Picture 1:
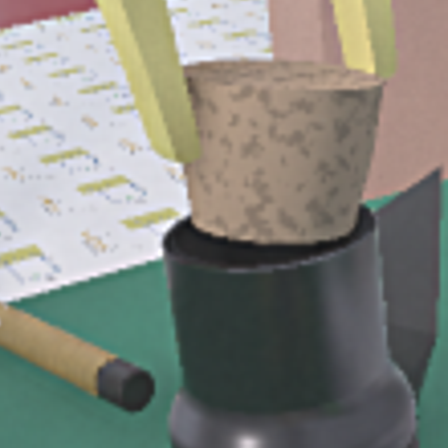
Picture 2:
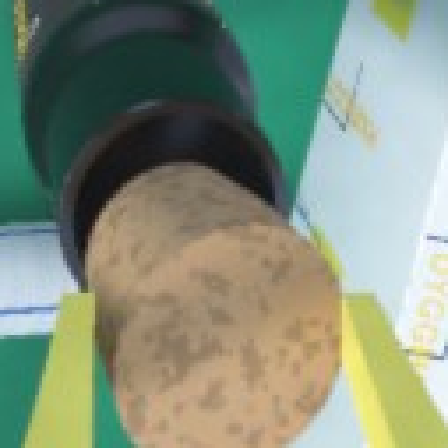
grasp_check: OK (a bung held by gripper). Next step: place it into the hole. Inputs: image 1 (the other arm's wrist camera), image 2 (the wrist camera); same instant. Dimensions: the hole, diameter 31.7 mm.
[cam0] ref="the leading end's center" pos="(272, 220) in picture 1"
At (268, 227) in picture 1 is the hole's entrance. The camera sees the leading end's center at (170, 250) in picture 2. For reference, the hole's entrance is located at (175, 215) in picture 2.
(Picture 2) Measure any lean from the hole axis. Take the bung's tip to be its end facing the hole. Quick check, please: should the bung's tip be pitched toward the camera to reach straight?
No

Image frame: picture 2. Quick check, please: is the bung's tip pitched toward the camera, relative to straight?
Yes

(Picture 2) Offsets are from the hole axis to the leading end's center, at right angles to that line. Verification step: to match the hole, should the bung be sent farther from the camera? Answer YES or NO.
NO

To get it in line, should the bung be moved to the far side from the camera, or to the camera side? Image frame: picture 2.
To the camera side, 3.4 mm.

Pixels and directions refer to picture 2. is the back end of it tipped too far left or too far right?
right

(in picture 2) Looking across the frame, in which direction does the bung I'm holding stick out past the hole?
To the left.

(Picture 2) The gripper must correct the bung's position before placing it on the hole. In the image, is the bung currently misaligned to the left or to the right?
To the left

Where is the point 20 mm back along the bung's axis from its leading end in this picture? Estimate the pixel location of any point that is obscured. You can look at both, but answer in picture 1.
(279, 99)

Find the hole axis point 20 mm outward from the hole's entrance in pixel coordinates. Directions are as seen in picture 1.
(255, 111)

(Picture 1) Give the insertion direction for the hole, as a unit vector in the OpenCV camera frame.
[0.06, 0.90, 0.42]

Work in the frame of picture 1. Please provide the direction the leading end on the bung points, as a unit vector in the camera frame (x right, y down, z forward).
[-0.08, 0.94, 0.32]

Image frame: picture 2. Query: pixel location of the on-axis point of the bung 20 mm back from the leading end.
(222, 331)

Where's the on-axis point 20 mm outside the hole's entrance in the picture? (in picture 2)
(202, 293)

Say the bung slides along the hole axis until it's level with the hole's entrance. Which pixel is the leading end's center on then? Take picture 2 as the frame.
(167, 241)

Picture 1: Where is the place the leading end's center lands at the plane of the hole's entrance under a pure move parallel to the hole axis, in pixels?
(274, 235)
